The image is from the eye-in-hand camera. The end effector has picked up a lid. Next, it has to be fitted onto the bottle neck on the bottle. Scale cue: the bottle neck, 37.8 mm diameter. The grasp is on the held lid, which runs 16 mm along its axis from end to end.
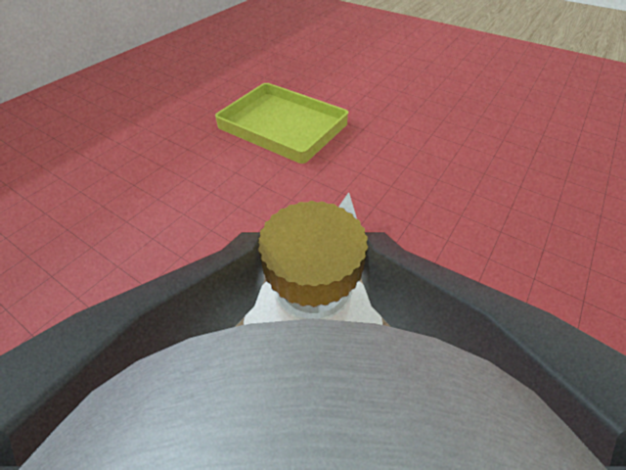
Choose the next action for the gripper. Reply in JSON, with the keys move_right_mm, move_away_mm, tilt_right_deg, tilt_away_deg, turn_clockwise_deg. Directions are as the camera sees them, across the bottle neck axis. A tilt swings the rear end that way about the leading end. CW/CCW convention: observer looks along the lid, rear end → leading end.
{"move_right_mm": 0.1, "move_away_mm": 0.2, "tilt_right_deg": 0, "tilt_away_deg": 0, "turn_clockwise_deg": 0}
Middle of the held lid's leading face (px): (313, 262)
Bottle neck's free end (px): (313, 283)
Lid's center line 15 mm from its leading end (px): (312, 240)
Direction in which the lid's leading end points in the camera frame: [0.01, 0.65, 0.76]
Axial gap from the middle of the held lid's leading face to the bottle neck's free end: 17.9 mm
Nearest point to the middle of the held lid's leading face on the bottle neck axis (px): (313, 261)
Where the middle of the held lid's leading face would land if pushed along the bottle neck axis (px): (313, 284)
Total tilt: 0°
